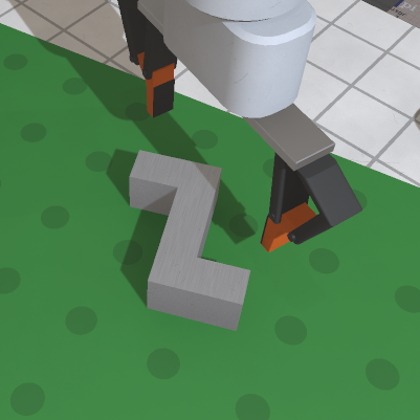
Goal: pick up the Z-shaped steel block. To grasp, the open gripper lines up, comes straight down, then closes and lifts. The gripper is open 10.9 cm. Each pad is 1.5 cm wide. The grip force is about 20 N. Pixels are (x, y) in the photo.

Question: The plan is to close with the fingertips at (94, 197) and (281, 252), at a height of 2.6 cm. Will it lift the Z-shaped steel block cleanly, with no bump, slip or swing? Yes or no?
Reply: Yes
